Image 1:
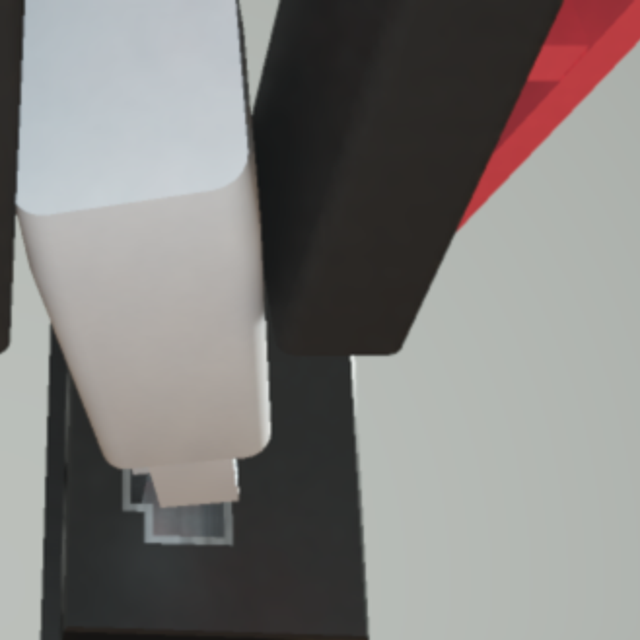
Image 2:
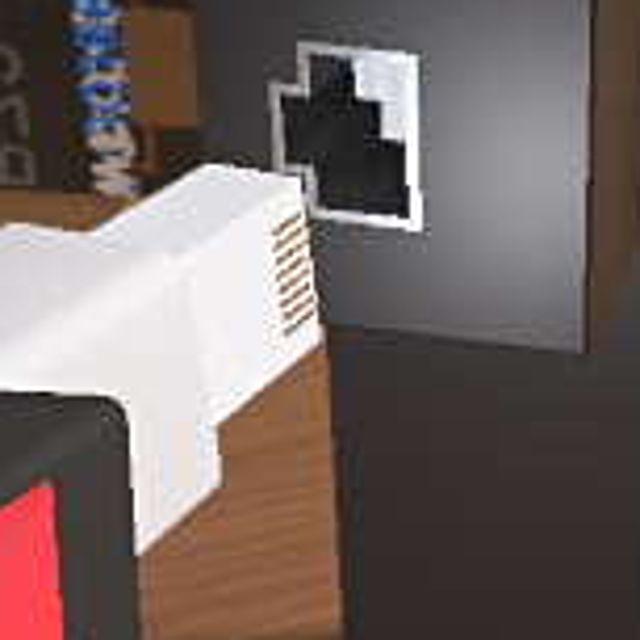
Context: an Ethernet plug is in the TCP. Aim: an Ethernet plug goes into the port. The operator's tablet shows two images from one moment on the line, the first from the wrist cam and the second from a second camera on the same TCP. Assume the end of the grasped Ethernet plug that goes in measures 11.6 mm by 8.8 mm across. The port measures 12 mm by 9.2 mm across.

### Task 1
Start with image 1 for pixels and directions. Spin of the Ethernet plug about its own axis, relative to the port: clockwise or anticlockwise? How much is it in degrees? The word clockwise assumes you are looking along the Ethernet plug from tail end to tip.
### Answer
anticlockwise, 3°

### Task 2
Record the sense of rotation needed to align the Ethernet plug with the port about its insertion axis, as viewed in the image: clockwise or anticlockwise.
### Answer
clockwise

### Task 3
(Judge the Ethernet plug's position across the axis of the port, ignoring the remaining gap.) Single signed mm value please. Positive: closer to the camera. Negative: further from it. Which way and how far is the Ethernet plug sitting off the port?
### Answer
2.9

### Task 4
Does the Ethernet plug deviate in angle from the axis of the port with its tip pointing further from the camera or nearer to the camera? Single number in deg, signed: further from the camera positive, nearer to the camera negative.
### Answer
+5

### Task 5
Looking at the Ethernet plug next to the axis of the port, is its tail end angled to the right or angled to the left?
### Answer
left

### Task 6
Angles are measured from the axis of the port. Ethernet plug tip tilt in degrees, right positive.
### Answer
10
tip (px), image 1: (195, 442)
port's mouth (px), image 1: (188, 480)
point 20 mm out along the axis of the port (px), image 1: (216, 388)
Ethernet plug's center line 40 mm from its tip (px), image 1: (142, 175)
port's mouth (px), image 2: (360, 137)
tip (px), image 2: (267, 251)
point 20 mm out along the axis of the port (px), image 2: (249, 248)
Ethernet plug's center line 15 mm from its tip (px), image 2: (117, 357)
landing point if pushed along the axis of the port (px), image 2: (347, 170)
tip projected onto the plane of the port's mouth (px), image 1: (177, 504)

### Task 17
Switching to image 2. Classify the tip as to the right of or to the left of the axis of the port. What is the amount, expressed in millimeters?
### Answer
left, 1.4 mm

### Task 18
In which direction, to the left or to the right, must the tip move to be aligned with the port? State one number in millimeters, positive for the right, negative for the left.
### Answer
+1.4

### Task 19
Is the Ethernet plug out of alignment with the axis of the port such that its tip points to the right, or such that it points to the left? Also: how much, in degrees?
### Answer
right, 12°

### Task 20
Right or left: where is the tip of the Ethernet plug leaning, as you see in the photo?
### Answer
right
